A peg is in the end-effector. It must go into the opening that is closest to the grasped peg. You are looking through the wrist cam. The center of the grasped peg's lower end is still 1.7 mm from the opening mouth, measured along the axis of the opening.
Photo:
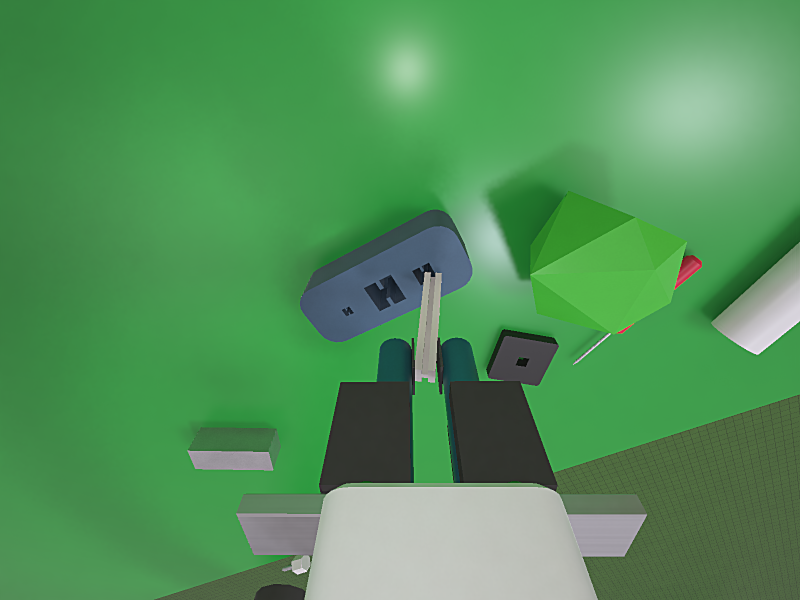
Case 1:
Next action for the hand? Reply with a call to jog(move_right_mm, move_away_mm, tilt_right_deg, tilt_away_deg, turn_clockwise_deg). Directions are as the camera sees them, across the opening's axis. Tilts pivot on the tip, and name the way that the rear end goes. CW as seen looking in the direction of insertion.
jog(-3.9, -2.2, 8, -14, -28)
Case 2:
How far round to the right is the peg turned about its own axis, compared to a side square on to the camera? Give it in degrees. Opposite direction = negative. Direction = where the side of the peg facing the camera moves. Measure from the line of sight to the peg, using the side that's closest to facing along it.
-2
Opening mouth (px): [424, 274]
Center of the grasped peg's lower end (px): [433, 278]
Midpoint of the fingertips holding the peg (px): [425, 351]
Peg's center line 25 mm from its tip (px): [429, 315]
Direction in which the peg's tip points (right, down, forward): [0.12, -0.71, 0.69]
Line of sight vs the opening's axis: 27°
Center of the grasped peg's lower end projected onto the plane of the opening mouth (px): [432, 277]
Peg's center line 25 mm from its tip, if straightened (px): [436, 304]
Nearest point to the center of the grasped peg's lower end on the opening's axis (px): [424, 275]
